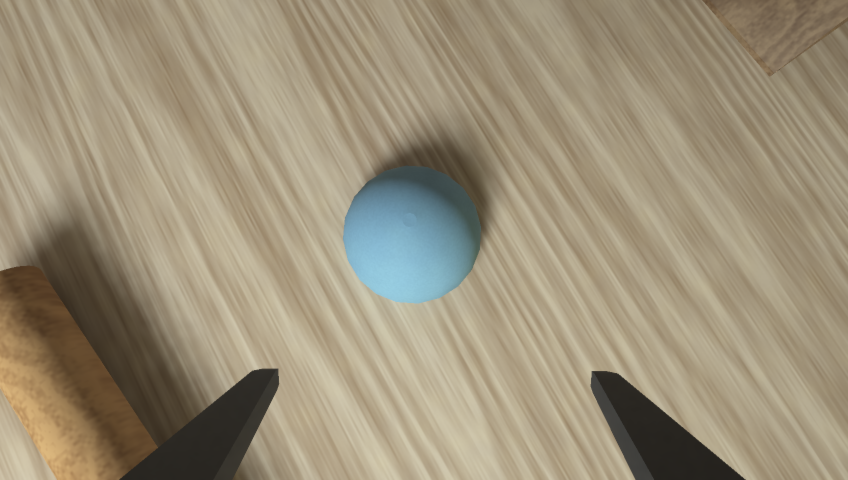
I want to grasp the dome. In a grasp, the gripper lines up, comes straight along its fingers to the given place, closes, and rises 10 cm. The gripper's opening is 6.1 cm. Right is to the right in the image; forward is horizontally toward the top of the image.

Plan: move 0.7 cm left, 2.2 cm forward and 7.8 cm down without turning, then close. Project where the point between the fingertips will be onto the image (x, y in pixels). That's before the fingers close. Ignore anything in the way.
(413, 298)

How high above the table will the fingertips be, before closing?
0.8 cm

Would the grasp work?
No
